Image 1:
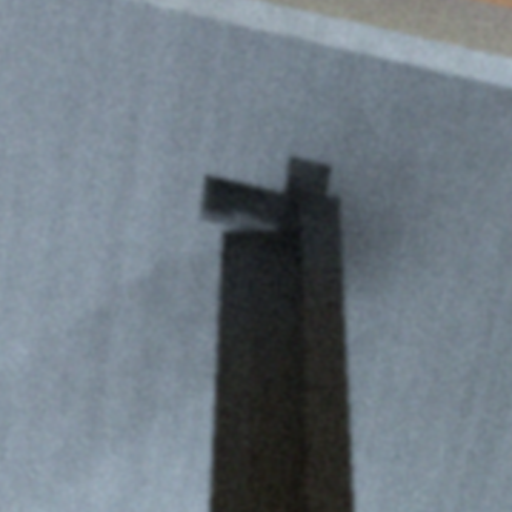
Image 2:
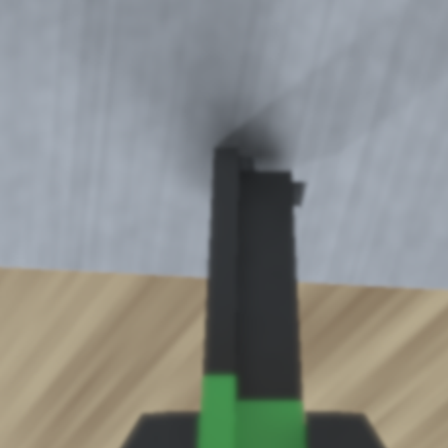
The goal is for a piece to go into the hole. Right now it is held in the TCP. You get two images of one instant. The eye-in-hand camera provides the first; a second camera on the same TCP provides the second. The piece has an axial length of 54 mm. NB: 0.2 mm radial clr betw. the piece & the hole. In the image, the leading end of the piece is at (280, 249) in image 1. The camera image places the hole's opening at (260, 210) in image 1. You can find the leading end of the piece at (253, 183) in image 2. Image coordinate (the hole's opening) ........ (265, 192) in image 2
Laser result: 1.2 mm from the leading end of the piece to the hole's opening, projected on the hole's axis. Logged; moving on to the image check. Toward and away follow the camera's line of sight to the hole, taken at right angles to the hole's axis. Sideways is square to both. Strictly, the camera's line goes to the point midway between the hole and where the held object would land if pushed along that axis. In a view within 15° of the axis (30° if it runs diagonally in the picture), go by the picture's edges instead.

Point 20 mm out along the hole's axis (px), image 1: (211, 329)
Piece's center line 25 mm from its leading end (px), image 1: (280, 470)
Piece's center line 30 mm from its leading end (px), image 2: (253, 367)
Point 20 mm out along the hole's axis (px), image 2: (296, 329)
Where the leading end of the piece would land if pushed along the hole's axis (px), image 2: (251, 175)
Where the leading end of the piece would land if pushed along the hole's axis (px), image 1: (282, 243)

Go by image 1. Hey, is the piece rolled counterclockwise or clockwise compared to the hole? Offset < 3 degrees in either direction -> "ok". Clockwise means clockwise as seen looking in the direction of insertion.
Counterclockwise

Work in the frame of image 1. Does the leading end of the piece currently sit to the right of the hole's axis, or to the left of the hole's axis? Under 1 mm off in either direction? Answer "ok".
Right

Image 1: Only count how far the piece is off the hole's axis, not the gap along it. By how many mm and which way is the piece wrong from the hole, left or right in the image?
2 mm right

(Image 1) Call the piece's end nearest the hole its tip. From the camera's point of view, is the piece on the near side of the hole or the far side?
The far side.

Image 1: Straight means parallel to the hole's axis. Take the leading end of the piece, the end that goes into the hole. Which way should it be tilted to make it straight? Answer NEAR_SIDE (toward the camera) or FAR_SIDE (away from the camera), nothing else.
FAR_SIDE

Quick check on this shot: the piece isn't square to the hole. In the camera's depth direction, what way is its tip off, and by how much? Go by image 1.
Toward the camera, 5°

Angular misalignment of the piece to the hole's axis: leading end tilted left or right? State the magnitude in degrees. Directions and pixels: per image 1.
Left, 10 degrees
